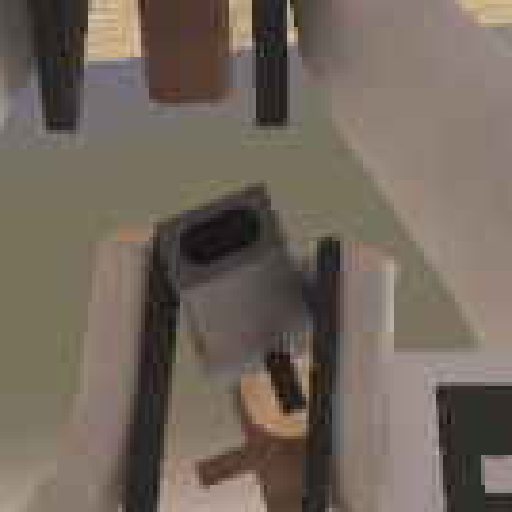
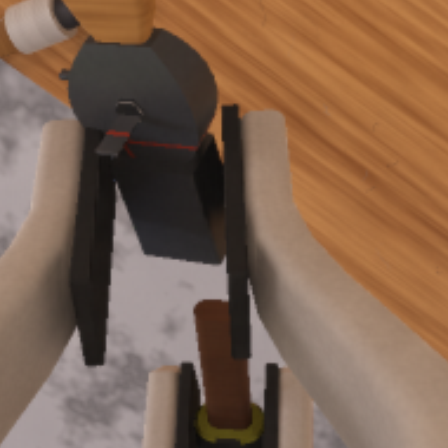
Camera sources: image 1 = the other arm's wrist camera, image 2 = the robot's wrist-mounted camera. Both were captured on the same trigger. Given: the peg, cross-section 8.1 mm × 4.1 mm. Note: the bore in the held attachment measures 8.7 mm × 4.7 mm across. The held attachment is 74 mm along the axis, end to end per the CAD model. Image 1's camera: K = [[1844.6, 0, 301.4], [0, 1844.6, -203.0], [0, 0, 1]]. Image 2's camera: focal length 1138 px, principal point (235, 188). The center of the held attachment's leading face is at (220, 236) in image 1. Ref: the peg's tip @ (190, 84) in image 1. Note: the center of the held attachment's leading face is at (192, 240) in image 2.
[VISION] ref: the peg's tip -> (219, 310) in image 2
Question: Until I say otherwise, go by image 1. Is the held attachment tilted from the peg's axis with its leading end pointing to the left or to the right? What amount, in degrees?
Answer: Left, 9.8 deg

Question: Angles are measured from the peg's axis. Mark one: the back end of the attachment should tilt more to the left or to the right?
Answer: left

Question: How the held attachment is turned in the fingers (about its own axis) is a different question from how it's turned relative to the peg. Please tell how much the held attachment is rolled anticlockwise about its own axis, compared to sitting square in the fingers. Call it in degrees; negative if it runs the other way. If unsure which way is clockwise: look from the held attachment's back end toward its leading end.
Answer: -22.8

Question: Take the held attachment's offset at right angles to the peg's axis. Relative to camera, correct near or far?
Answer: Far

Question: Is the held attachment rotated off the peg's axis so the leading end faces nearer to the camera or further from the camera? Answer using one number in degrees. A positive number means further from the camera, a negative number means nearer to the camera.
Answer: -4.4

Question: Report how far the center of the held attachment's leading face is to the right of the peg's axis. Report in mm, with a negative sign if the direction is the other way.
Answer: +1.8

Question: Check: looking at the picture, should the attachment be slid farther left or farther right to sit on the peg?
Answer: Farther left

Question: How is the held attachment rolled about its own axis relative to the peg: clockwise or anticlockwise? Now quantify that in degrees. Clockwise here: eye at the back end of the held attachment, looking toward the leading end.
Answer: Clockwise, 14.3 deg
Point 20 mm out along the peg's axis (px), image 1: (198, 187)
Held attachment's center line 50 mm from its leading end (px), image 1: (298, 386)
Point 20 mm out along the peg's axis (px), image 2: (210, 230)
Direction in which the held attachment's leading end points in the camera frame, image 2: [0.21, 0.71, 0.67]
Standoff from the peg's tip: 22.7 mm
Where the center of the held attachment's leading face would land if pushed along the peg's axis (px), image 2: (203, 331)
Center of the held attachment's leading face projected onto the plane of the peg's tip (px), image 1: (212, 122)
